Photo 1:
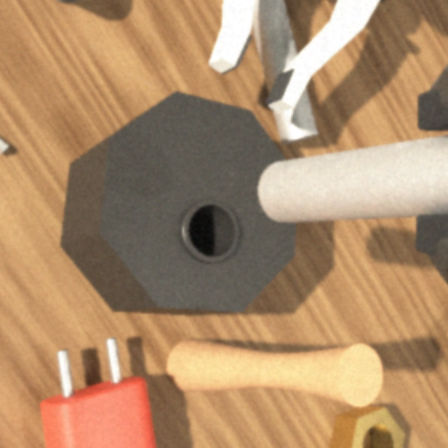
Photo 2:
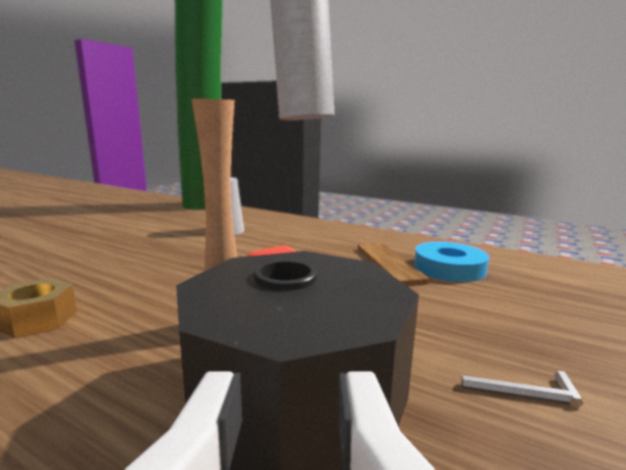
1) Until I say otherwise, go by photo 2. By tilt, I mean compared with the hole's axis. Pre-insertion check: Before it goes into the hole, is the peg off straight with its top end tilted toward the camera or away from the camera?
Its top end is tilted 5° away from the camera.

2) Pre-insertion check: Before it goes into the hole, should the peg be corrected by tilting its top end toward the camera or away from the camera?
Its top end should be tilted 5° toward the camera.

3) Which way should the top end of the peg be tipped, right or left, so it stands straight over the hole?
It should be tipped right.

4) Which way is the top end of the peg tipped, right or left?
It's tipped left.

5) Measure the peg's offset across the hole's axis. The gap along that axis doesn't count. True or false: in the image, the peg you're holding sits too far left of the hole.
False

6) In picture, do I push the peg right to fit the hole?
No

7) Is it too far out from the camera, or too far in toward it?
Too far in toward the camera, 1.8 mm.
